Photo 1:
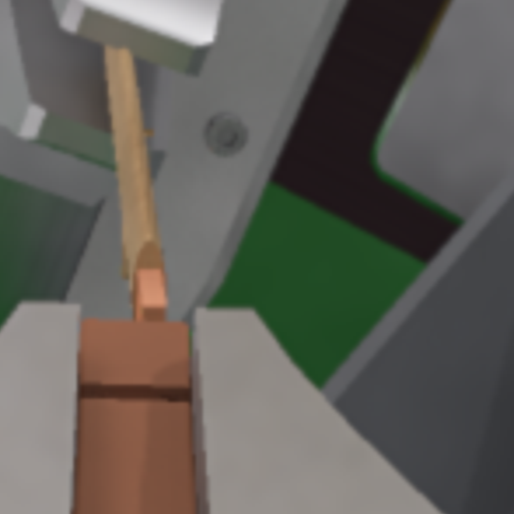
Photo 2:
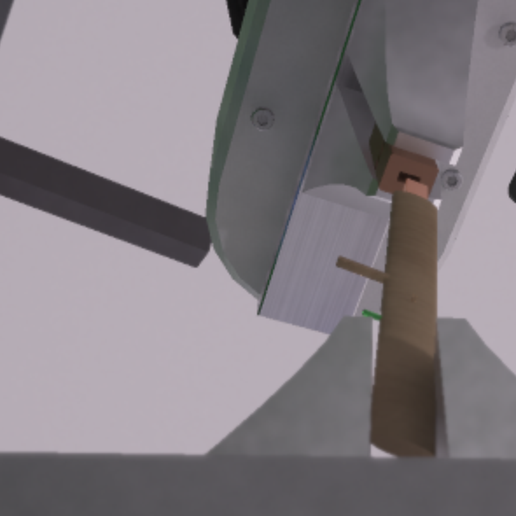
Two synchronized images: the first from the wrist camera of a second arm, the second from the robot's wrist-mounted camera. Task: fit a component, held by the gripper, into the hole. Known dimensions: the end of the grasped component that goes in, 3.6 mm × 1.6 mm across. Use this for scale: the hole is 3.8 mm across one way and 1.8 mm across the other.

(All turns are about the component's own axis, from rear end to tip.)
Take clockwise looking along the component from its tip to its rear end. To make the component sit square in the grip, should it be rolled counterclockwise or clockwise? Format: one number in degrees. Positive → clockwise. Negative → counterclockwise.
20
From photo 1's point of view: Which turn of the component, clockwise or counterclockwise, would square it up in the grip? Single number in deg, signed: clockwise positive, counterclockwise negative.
20
